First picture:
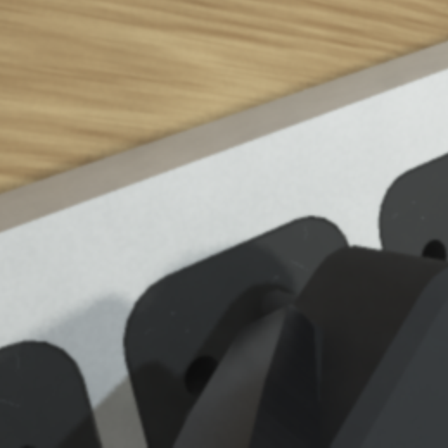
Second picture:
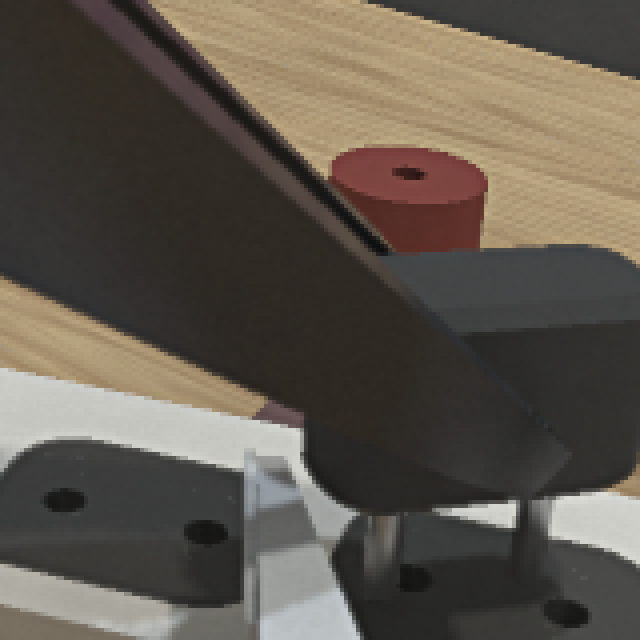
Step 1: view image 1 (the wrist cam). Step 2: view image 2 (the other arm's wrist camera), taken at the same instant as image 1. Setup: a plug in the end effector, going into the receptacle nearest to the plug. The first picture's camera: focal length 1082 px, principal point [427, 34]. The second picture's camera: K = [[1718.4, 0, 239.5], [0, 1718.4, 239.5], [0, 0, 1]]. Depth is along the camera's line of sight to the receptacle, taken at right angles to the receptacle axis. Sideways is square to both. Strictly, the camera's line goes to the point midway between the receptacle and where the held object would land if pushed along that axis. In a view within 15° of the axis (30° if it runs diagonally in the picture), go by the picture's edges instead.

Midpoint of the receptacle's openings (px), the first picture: [258, 347]
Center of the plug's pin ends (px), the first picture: [234, 360]
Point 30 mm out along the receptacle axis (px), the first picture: [388, 390]
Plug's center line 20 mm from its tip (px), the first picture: [315, 390]
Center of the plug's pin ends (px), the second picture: [452, 586]
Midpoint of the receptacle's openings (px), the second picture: [487, 595]
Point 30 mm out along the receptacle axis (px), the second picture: [519, 375]
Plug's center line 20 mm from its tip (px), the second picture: [471, 443]
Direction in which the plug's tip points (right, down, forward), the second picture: [-0.06, 0.91, 0.40]
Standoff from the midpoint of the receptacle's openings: 0 mm
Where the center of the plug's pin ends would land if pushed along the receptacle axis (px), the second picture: [452, 587]
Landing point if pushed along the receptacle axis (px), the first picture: [233, 360]
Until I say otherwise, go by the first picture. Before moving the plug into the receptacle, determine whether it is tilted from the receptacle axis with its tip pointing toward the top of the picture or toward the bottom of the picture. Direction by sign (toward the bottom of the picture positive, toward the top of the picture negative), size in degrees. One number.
0
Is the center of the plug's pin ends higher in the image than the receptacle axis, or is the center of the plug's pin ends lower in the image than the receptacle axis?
Lower
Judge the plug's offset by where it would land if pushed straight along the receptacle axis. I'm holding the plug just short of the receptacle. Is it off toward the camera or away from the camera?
It's off toward the camera.
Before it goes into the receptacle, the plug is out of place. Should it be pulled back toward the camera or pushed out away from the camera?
Pushed out
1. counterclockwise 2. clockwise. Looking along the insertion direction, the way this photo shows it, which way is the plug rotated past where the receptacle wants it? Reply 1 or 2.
1
